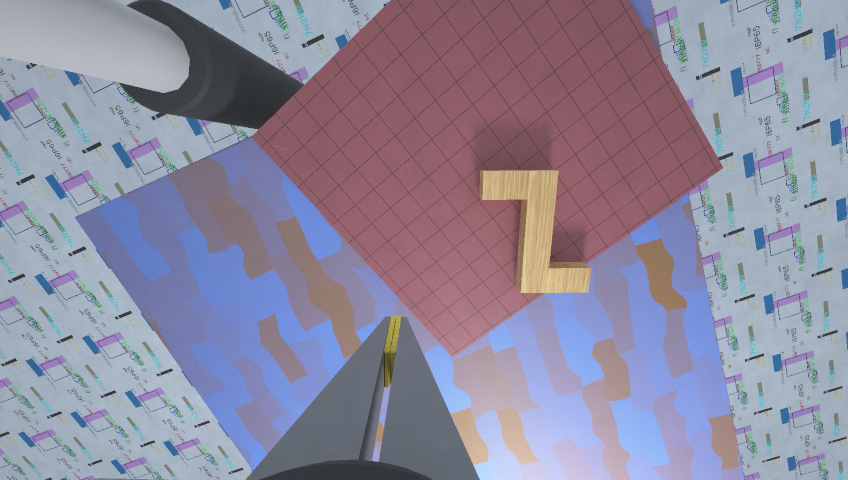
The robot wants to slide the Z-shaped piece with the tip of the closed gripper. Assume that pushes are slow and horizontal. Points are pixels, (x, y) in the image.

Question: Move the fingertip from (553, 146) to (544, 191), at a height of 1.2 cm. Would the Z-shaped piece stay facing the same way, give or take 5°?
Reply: Yes
